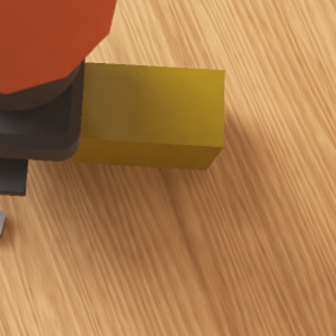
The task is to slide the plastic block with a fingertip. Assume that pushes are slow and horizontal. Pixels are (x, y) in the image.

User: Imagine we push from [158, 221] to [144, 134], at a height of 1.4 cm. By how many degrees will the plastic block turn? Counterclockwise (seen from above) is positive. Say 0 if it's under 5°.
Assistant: 0
